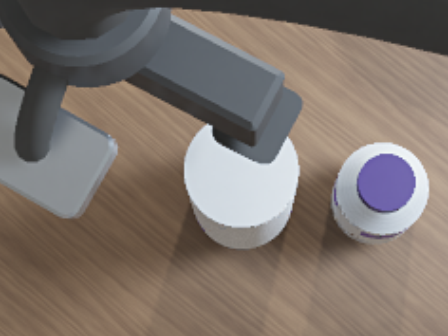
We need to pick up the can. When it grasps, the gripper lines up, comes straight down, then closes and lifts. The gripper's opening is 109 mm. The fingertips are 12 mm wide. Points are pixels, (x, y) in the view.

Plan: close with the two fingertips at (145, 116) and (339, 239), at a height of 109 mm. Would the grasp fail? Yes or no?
No
